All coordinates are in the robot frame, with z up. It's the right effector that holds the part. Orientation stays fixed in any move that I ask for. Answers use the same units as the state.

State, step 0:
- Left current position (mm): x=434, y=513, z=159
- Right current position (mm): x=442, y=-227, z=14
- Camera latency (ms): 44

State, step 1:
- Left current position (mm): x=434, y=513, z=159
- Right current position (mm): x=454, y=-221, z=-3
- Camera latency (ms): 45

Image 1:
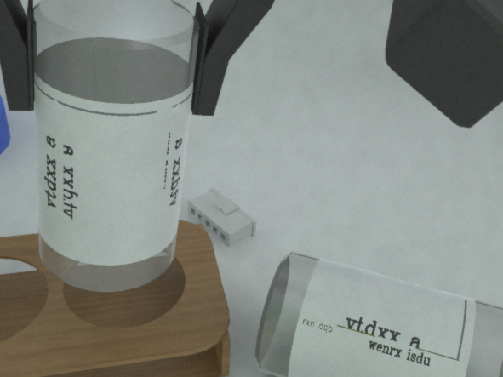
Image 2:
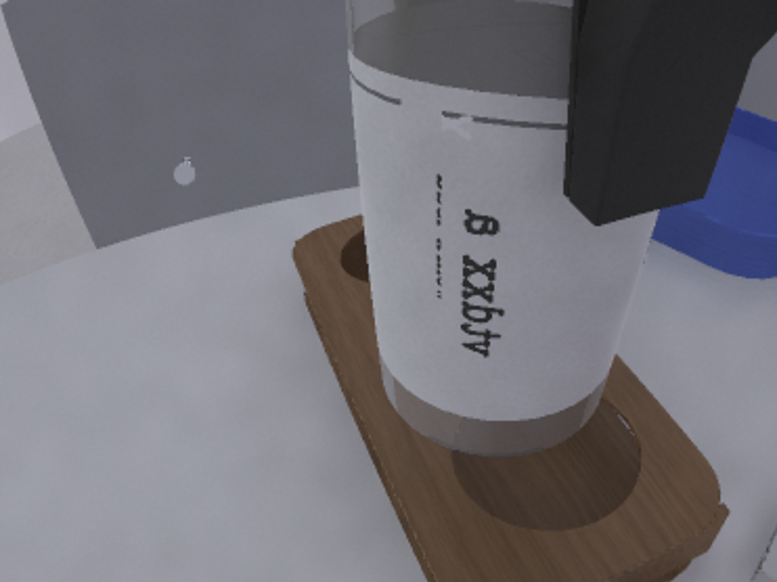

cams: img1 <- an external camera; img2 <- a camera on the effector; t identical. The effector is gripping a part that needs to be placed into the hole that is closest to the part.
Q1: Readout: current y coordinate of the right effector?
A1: -221
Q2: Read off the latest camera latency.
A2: 45 ms
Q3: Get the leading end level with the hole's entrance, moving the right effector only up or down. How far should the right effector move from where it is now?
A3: x=0, y=0, z=-29
